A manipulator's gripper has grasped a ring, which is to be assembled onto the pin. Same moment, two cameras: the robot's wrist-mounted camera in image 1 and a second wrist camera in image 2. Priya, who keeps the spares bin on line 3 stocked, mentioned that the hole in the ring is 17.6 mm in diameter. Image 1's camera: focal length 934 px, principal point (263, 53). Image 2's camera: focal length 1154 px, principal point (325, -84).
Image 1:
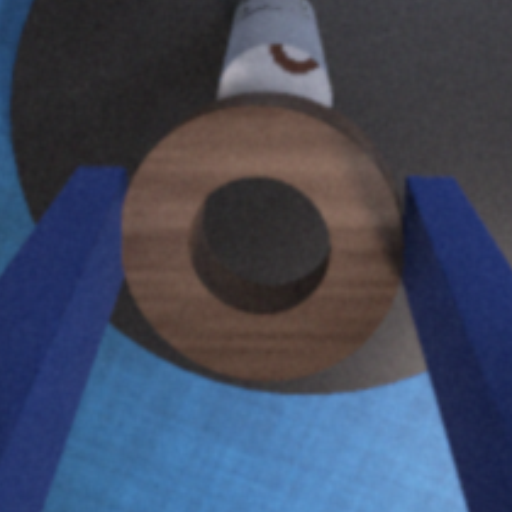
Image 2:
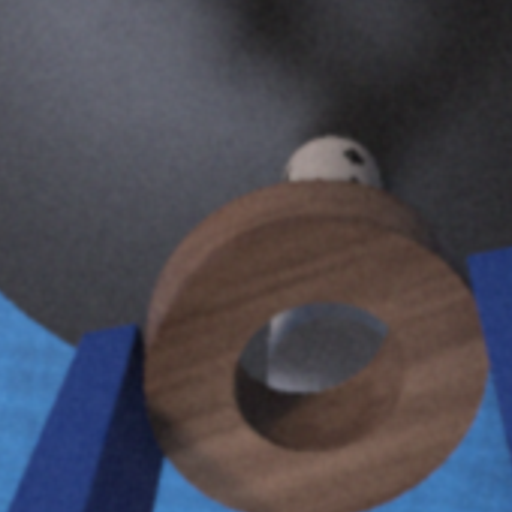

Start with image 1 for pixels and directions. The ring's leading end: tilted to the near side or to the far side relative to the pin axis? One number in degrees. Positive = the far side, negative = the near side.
4

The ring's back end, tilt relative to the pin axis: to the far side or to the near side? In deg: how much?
4° to the near side

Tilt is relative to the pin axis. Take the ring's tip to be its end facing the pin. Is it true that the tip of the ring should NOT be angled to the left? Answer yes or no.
no

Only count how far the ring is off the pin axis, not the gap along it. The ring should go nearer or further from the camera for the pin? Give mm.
Nearer, 13.7 mm.

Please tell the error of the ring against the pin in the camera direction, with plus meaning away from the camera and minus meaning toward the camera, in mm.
+13.7 mm
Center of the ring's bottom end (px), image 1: (268, 221)
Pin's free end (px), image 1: (274, 99)
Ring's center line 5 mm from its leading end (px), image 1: (263, 234)
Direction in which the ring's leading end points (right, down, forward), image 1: [0.13, -0.15, 0.98]
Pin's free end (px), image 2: (333, 375)
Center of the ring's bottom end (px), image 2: (309, 322)
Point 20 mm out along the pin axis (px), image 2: (333, 493)
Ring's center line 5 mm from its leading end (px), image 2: (314, 351)
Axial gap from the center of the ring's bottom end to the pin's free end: 10.3 mm
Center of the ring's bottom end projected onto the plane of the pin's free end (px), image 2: (310, 273)
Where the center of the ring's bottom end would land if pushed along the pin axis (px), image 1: (269, 192)

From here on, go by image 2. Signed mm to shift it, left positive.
-2.8 mm

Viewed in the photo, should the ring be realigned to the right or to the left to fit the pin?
Right
